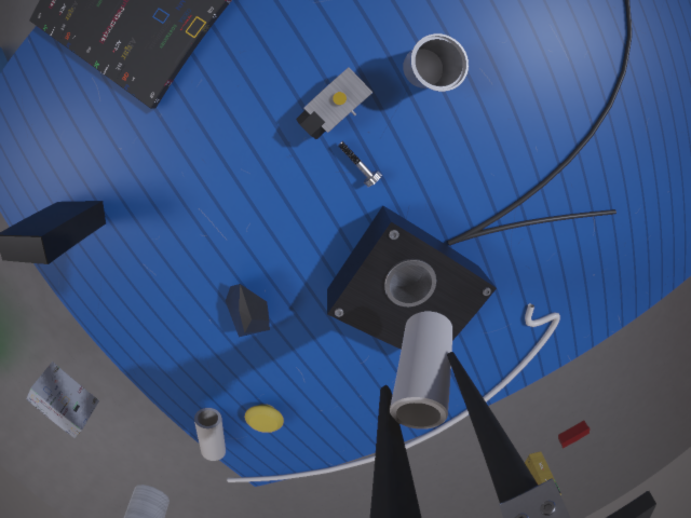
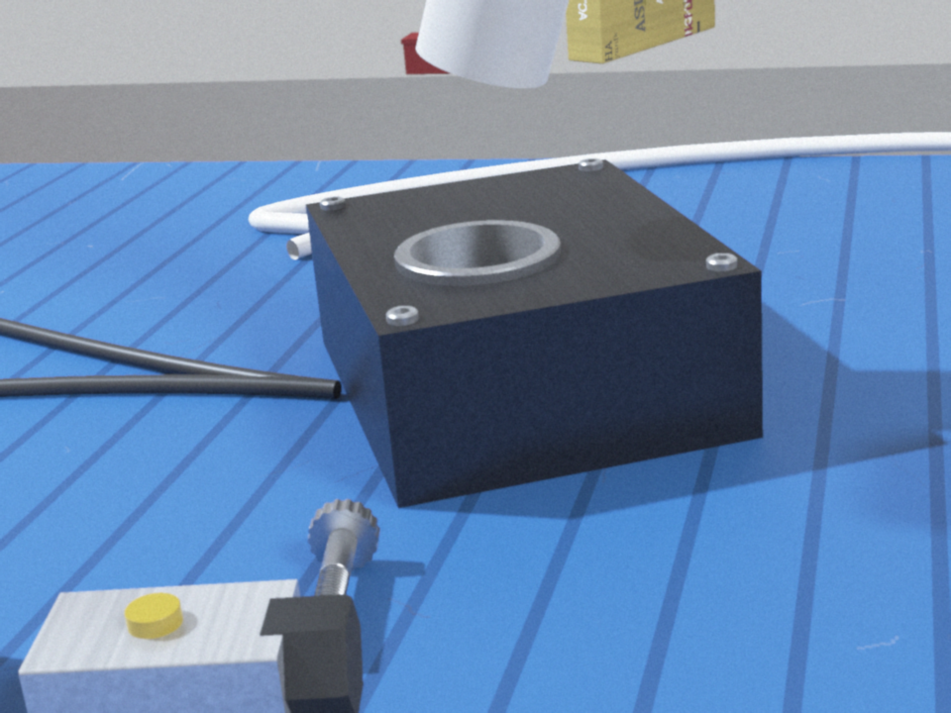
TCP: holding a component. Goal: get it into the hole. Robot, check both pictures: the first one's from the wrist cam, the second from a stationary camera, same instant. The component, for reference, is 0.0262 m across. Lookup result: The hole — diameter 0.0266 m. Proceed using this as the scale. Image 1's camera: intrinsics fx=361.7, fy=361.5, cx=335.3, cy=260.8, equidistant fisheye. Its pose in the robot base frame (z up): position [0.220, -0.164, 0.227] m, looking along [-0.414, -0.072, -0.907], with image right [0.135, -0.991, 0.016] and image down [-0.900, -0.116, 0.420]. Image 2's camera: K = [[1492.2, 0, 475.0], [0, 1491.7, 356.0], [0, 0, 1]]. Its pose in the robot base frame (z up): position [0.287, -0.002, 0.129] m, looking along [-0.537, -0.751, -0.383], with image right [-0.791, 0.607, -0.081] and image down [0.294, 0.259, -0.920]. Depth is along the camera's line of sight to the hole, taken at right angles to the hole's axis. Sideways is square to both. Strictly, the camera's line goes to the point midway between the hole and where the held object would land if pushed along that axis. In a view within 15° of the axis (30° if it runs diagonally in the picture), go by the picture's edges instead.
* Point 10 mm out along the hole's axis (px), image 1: (414, 292)
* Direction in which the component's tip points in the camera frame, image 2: [-0.24, 0.87, 0.44]
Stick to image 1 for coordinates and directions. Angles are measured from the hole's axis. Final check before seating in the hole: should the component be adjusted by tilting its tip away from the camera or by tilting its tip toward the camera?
It should be adjusted by tilting its tip 2° away from the camera.
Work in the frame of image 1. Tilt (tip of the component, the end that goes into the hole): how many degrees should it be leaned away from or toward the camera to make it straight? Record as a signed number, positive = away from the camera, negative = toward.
2°
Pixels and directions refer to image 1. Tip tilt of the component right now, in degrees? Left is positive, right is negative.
-19°
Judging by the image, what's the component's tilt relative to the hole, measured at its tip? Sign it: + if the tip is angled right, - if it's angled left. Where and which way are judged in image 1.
19°
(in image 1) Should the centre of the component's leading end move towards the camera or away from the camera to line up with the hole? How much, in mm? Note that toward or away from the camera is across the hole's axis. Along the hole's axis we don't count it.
Towards, 10.6 mm
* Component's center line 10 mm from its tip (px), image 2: (494, 13)
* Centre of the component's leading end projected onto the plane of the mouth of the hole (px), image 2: (495, 228)
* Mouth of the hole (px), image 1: (411, 284)
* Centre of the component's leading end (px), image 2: (481, 63)
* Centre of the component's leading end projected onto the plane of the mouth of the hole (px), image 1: (416, 298)
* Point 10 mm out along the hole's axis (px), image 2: (472, 196)
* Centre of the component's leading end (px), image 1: (428, 329)
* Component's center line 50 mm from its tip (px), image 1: (419, 405)
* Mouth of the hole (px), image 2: (477, 245)
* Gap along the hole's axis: 33.6 mm
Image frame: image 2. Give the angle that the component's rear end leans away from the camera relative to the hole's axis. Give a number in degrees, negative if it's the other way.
-5
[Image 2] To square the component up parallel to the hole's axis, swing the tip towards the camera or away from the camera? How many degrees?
Towards, 5 deg
